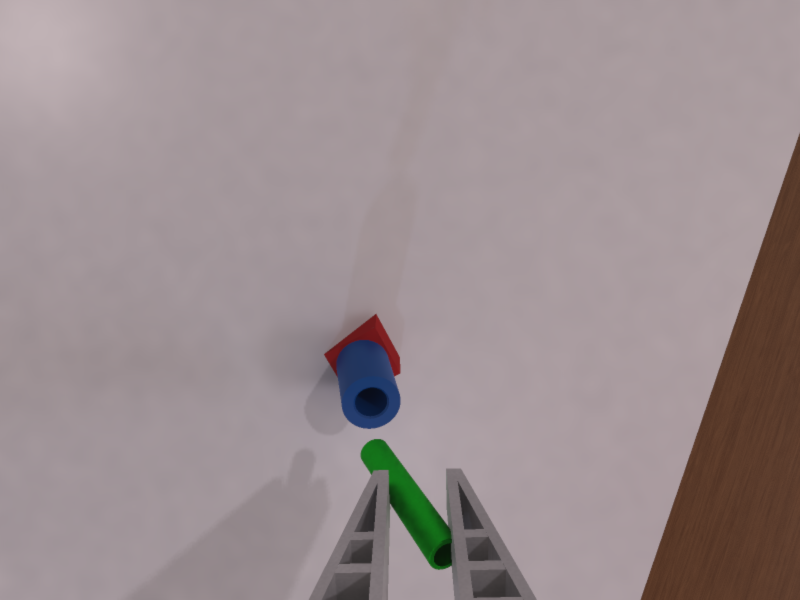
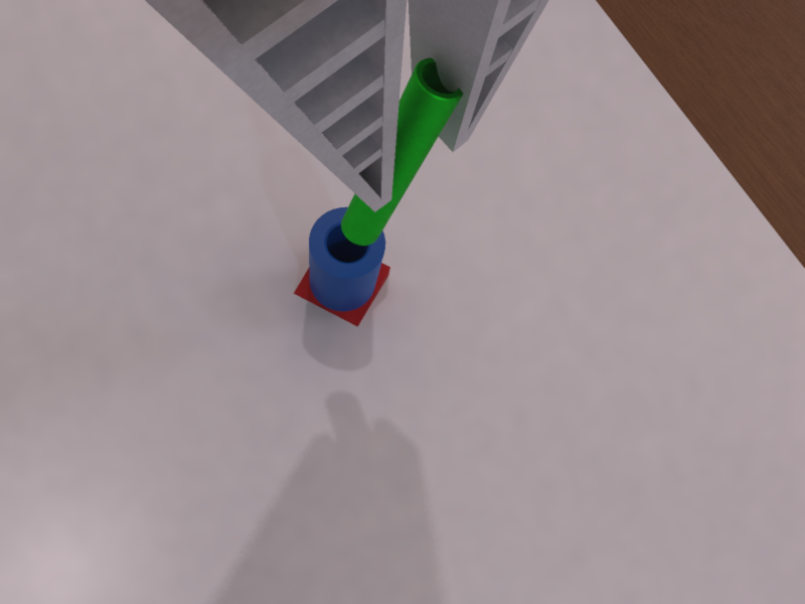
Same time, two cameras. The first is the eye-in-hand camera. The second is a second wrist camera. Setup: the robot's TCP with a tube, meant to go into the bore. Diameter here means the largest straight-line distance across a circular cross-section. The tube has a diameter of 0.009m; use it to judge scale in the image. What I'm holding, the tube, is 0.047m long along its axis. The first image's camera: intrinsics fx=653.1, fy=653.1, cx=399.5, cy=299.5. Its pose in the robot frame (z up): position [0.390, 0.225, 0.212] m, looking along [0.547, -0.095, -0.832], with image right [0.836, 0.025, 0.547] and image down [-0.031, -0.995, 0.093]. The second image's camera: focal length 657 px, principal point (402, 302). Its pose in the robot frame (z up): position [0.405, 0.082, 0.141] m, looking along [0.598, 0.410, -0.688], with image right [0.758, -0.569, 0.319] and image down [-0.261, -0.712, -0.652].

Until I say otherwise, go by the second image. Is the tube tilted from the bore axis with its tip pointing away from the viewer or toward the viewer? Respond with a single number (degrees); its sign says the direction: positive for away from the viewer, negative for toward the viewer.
-10

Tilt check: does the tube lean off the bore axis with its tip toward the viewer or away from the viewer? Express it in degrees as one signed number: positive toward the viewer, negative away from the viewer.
10

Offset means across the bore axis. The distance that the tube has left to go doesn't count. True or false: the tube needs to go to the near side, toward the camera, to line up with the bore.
False

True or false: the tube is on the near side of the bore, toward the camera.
True

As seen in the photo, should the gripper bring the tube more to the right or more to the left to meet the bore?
It should bring it more to the left.

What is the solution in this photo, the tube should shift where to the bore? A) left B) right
A

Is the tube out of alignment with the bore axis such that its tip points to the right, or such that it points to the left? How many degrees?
11° left

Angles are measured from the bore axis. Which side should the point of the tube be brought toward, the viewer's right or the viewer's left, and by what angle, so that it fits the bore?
The viewer's right, 11°

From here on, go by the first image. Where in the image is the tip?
(374, 451)

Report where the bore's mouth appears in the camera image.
(371, 402)

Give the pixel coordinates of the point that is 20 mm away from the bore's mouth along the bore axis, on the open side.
(378, 435)

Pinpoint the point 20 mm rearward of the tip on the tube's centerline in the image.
(400, 489)

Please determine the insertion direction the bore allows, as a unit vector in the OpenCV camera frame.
[-0.15, -0.34, 0.93]

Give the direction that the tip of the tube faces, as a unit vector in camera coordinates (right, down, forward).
[-0.40, -0.33, 0.86]

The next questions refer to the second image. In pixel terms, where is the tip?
(360, 227)

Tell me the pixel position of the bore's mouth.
(347, 242)

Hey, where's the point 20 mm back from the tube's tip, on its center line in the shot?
(388, 175)

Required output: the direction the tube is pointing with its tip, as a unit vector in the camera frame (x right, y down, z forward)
[-0.33, 0.42, 0.84]

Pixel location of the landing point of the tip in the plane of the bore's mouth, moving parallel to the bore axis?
(355, 260)

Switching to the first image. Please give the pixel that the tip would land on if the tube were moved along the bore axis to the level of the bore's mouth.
(367, 417)
